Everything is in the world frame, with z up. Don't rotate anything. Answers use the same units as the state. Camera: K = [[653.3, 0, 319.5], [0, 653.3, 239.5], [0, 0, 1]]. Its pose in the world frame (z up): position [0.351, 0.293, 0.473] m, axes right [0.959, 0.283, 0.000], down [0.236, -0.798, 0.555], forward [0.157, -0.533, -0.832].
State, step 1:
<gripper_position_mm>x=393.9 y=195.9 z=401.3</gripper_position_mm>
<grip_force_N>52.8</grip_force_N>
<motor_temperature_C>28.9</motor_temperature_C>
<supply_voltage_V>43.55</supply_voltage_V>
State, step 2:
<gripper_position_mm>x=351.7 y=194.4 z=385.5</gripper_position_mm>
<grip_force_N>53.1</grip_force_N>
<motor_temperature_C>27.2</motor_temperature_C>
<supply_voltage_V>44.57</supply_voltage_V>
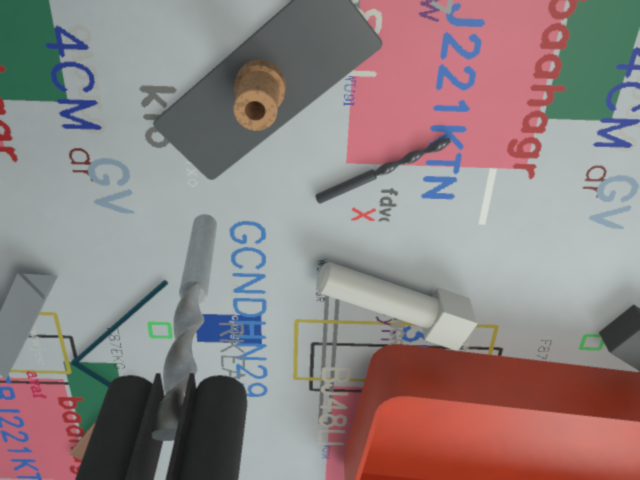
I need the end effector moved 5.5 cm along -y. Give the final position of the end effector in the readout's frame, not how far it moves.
x=351.7 y=139.4 z=385.5

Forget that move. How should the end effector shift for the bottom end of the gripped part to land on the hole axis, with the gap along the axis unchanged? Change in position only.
x=7.0 y=5.1 z=0.0
